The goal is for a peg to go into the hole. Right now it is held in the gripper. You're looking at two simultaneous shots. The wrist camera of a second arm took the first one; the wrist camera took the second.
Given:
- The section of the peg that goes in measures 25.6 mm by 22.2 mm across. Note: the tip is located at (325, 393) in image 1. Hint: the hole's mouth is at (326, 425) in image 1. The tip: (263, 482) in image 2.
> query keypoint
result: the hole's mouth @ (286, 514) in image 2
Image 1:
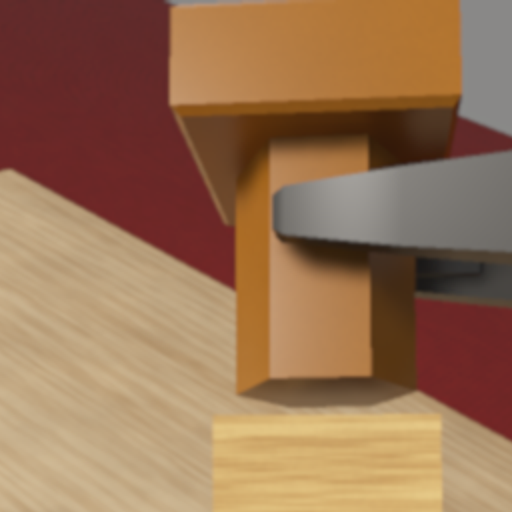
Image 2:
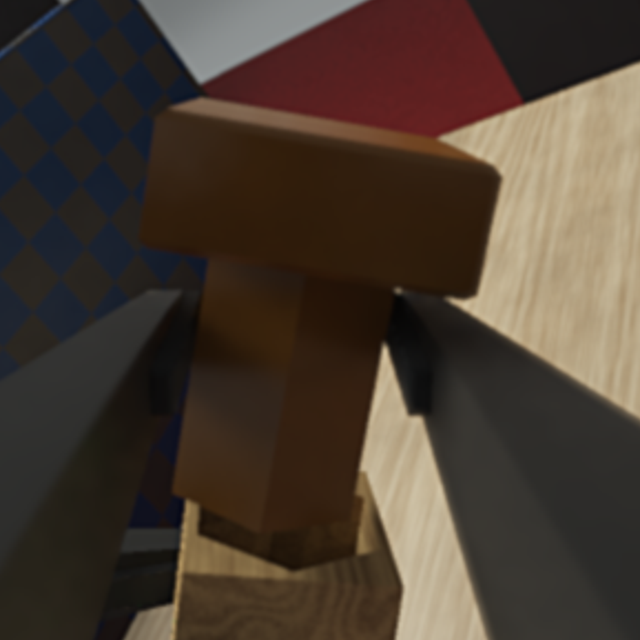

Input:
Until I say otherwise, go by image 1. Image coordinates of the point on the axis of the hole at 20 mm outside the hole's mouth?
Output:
(325, 289)
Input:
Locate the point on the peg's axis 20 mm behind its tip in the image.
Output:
(324, 255)
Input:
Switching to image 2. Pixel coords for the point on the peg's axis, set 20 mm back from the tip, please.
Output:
(288, 335)
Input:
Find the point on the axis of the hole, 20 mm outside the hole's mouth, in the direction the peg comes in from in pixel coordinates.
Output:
(306, 369)
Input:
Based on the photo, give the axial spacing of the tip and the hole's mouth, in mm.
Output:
4
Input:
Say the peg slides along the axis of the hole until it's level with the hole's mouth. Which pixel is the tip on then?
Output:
(259, 512)
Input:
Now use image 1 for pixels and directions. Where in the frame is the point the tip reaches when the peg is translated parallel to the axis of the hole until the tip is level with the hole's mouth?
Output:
(326, 423)
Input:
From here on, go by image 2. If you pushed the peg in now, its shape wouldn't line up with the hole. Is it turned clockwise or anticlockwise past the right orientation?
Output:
It's turned clockwise past it.
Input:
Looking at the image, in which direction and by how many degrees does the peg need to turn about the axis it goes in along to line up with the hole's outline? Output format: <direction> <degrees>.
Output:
counterclockwise 4
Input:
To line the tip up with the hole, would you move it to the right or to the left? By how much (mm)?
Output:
4 mm right
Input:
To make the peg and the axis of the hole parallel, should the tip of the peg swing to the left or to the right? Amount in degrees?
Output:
2 degrees right
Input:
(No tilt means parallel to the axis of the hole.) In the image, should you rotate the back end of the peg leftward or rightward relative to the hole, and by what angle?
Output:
Leftward, 2°
